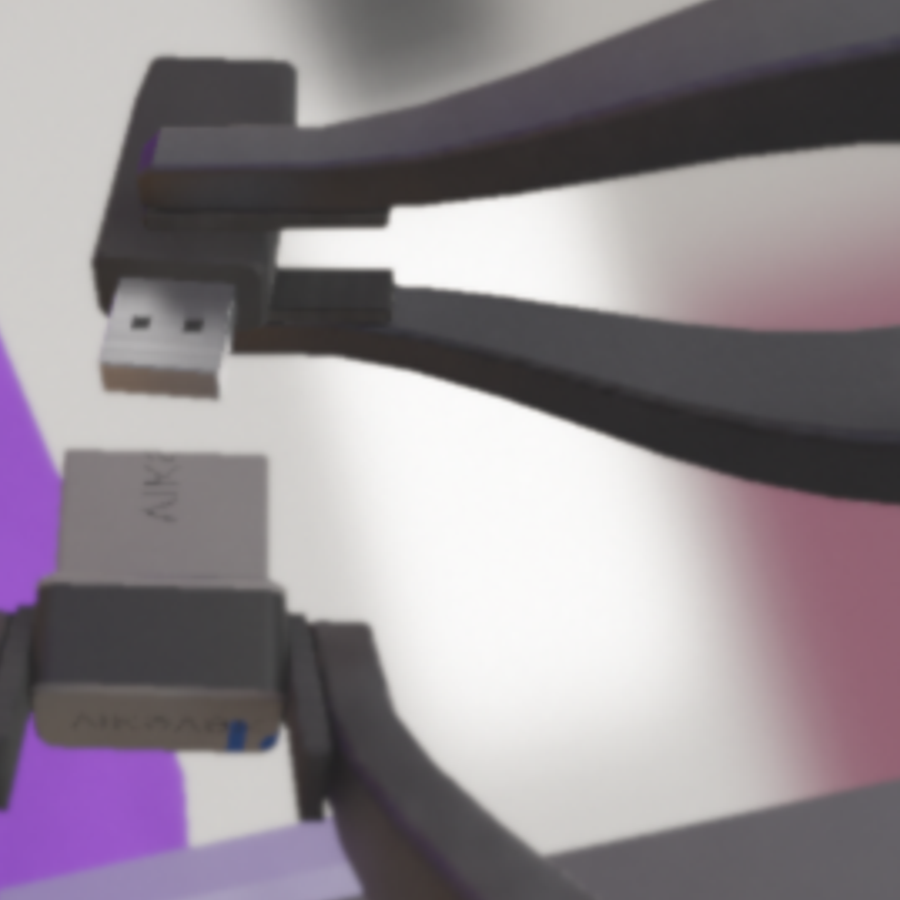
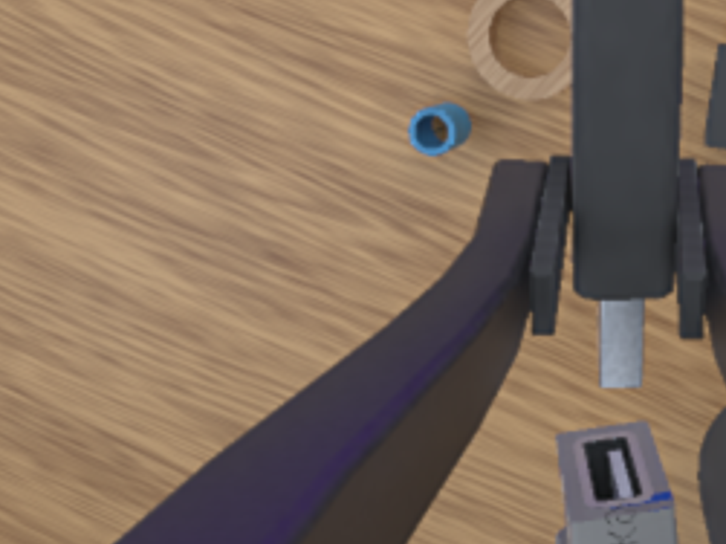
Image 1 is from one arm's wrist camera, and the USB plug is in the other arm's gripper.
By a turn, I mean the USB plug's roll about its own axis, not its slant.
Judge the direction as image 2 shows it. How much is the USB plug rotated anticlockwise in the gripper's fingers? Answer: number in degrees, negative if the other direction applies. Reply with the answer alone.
4.1
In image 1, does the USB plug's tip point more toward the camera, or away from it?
toward
